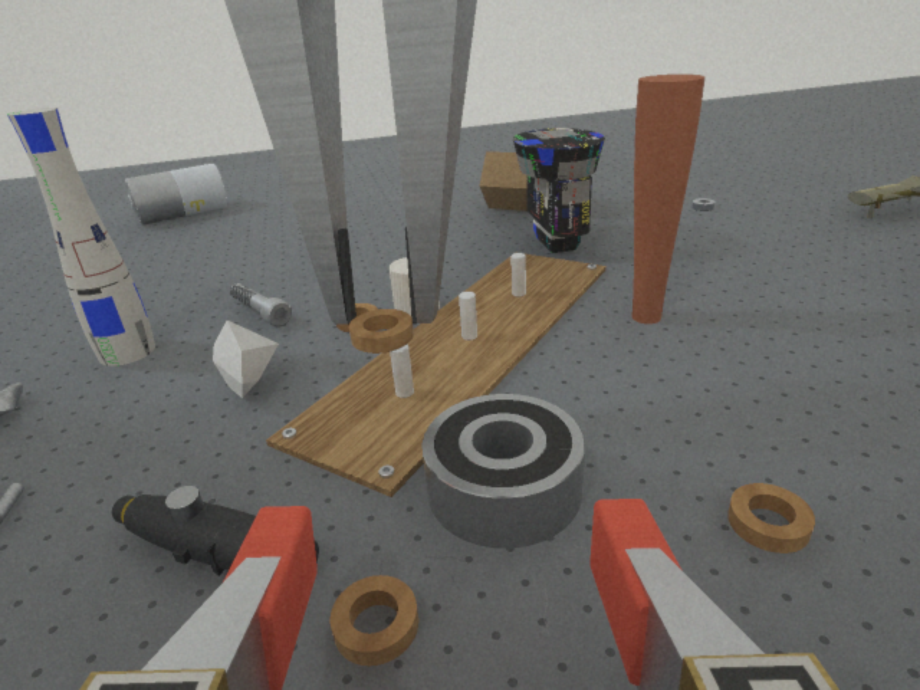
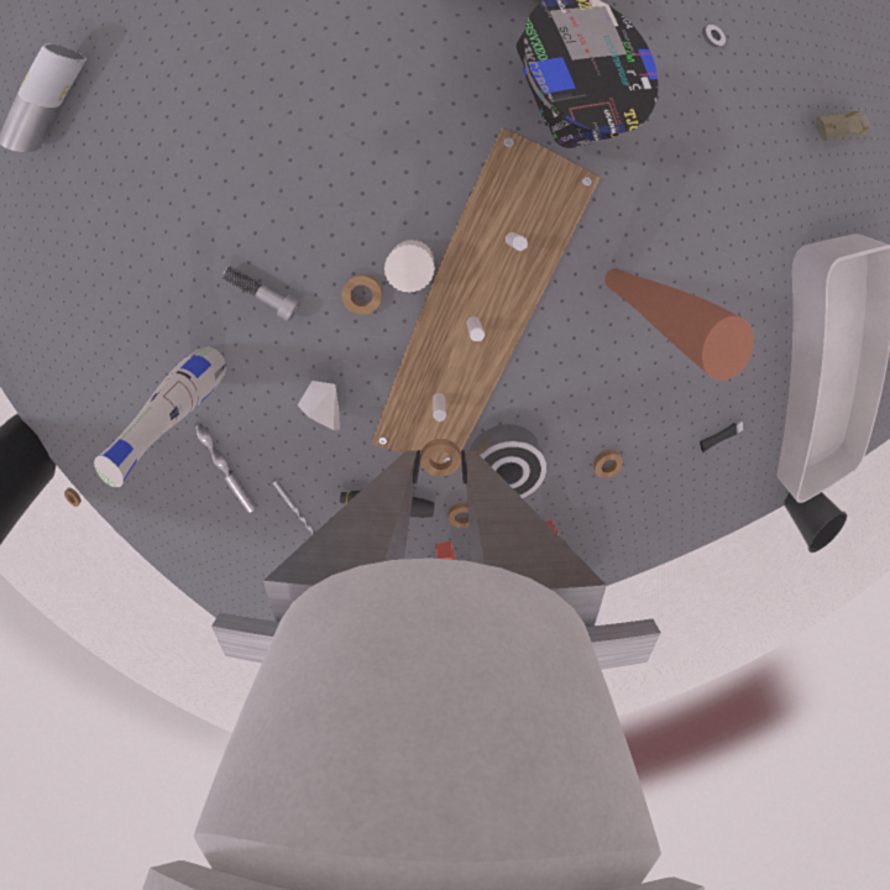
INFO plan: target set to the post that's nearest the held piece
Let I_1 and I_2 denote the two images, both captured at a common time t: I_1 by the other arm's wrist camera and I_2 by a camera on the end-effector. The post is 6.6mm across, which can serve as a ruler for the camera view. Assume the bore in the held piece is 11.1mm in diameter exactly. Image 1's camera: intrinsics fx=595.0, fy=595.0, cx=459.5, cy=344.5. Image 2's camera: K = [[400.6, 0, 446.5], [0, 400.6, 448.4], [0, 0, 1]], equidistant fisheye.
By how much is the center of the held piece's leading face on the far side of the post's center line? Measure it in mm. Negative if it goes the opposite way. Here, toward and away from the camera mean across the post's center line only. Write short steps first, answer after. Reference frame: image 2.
Image 2: leading end at [440, 454], post at [439, 416]
Image 1: leading end at [382, 337], post at [398, 346]
Let g be the gap along the axis, d the offset away from image 2's camera, and s the offset to the right in image 2
s ≈ -0.3 mm
In image 2 it looks 19.2 mm out along the axis: 0.51 g + 0.86 d = 19.2
In image 1 it looks 3.4 mm out along the axis: 0.87 g - 0.47 d - 0.14 s = 3.4
Solving: g = 12.1 mm, d = 15.2 mm
So: 15.2
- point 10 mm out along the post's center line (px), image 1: [395, 320]
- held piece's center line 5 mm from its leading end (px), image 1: [380, 323]
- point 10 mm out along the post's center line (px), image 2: [440, 426]
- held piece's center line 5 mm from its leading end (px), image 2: [440, 460]
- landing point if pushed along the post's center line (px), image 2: [440, 441]
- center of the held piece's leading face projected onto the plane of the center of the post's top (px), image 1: [387, 370]
